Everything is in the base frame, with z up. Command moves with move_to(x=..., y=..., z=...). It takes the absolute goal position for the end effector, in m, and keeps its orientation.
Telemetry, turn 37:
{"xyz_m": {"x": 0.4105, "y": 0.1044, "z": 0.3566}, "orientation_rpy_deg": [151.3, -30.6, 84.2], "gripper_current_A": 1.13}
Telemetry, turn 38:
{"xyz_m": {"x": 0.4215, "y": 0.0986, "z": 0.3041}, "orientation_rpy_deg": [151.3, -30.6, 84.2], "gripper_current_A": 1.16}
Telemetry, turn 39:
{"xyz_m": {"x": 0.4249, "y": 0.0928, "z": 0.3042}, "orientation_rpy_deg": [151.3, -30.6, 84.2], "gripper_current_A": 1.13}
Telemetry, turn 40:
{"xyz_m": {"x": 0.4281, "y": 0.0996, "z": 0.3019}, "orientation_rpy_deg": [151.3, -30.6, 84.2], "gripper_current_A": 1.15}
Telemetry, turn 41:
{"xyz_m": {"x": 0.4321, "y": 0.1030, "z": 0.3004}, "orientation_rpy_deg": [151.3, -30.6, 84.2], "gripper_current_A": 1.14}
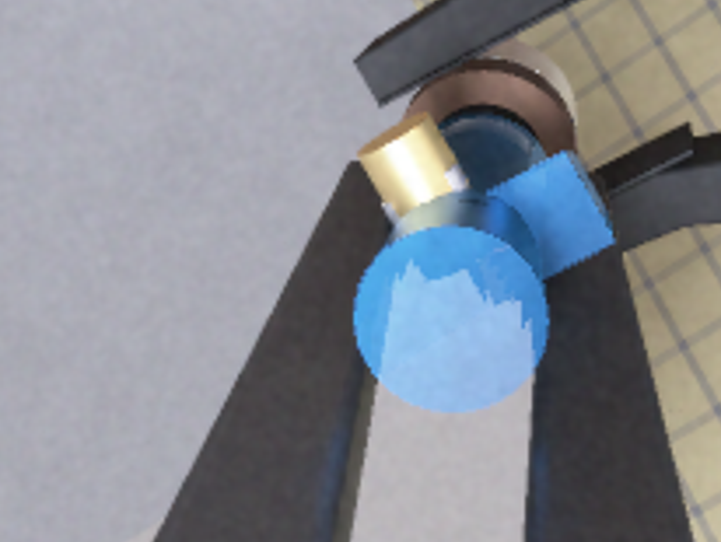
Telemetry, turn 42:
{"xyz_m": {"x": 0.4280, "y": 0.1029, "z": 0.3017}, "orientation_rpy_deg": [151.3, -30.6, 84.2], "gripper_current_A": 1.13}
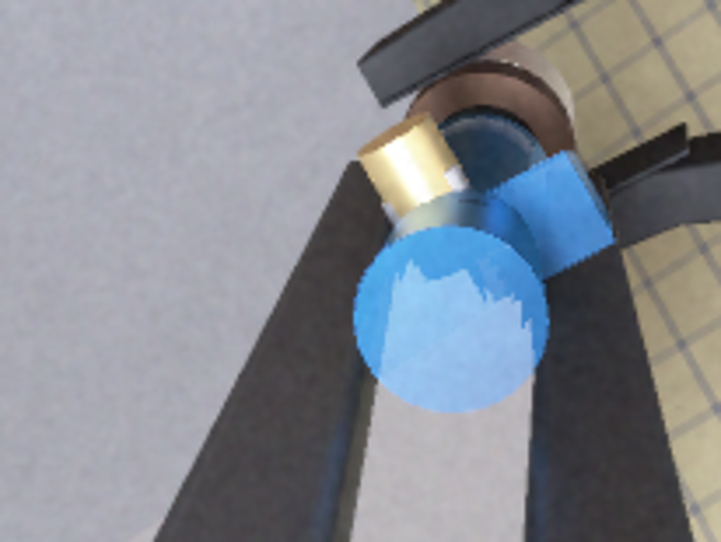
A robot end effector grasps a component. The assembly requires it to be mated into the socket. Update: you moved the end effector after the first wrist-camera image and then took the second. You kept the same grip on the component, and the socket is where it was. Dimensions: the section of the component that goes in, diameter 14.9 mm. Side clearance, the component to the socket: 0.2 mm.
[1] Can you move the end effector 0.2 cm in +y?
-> move_to(x=0.4280, y=0.1049, z=0.3017)
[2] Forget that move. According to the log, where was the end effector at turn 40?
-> {"x": 0.4281, "y": 0.0996, "z": 0.3019}
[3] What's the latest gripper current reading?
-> 1.13 A
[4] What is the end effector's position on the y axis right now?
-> 0.1029
